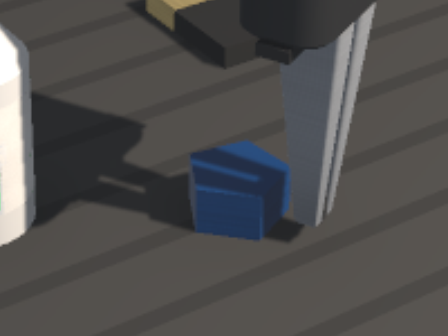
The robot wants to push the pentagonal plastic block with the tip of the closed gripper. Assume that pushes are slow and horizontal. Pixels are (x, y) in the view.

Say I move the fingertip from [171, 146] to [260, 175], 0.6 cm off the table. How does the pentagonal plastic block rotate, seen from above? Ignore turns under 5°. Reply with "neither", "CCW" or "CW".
CW
